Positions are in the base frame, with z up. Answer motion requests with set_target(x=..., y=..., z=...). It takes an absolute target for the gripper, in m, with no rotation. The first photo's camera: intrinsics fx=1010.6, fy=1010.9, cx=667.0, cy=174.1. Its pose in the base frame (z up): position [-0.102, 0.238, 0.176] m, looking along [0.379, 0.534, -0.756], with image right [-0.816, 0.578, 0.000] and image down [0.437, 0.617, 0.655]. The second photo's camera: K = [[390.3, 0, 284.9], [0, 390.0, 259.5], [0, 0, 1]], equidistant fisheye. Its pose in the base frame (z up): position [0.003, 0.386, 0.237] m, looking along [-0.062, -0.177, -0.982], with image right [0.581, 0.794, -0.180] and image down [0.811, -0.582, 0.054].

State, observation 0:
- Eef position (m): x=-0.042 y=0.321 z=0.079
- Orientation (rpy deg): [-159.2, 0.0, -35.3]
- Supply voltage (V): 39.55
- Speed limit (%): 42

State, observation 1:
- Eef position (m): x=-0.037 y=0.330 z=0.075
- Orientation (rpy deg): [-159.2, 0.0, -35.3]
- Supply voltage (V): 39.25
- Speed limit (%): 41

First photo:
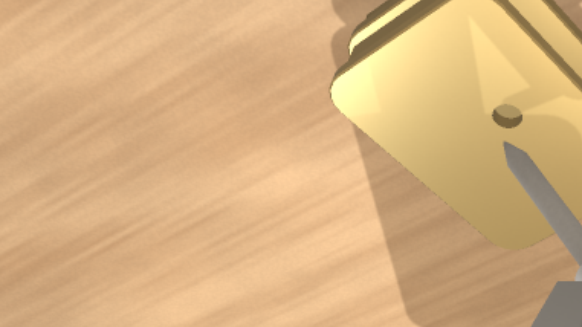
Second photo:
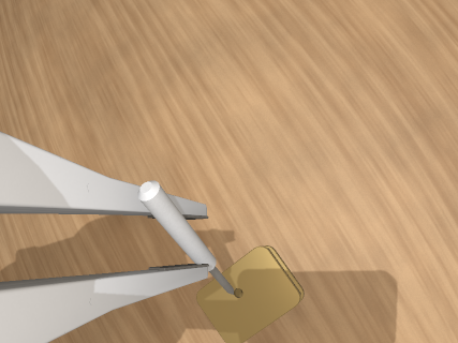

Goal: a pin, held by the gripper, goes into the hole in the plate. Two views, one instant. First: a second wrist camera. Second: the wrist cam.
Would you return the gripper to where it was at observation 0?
set_target(x=-0.042, y=0.321, z=0.079)
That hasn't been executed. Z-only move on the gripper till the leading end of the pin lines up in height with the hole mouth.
set_target(x=-0.037, y=0.330, z=0.067)
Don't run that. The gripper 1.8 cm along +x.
set_target(x=-0.019, y=0.330, z=0.075)
